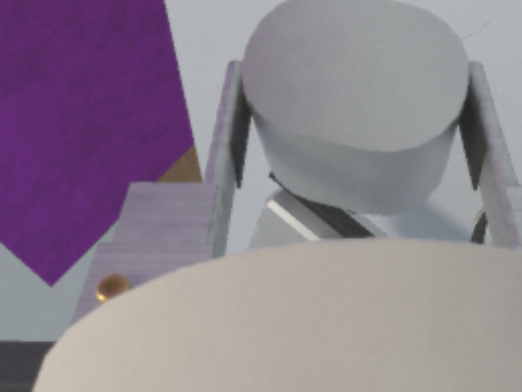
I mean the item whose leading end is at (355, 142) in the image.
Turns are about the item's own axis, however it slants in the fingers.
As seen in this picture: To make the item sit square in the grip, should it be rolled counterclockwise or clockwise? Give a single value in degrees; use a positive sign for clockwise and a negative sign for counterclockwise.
-15
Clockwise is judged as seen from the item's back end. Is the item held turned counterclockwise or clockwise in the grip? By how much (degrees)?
clockwise, 15°
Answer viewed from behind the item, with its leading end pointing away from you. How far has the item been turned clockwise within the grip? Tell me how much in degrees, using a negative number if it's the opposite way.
15
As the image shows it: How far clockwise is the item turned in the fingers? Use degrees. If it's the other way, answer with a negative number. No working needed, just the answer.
15
